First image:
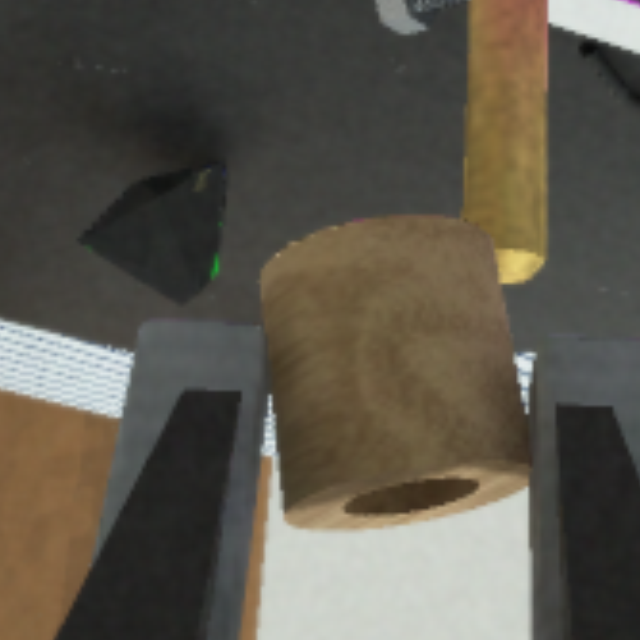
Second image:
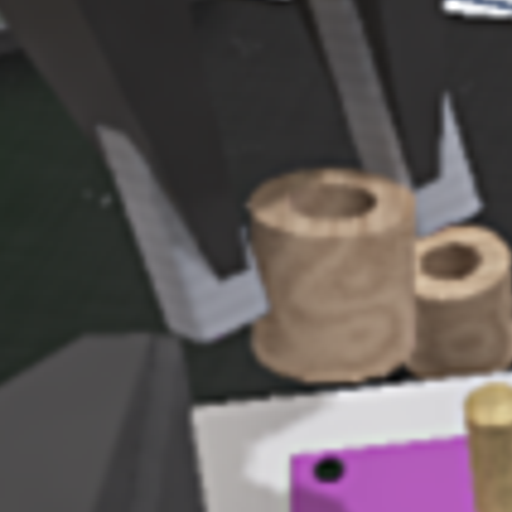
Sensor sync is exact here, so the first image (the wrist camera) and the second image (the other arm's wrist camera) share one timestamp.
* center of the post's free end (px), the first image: [502, 276]
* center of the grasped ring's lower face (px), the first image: [377, 261]
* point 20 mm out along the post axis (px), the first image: [496, 516]
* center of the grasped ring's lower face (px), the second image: [334, 345]
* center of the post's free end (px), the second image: [494, 393]
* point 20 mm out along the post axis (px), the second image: [479, 252]
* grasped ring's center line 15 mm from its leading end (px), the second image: [333, 225]
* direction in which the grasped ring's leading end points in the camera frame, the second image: [-0.05, 0.90, 0.43]
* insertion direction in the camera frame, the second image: [0.04, 0.79, 0.61]
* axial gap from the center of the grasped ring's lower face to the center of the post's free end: 3 mm
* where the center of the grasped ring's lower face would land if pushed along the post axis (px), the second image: [338, 367]
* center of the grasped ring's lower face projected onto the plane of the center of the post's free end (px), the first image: [379, 220]
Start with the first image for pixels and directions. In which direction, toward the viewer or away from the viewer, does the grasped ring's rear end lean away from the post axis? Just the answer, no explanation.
toward
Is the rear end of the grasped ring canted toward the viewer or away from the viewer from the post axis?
toward
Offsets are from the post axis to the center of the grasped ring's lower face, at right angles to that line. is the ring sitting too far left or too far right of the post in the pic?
too far left
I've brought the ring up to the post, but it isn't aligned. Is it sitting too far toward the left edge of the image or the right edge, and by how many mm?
The left edge, 10 mm
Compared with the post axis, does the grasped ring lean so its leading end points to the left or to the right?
left
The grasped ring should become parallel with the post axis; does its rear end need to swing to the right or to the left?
left
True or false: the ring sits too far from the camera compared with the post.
False
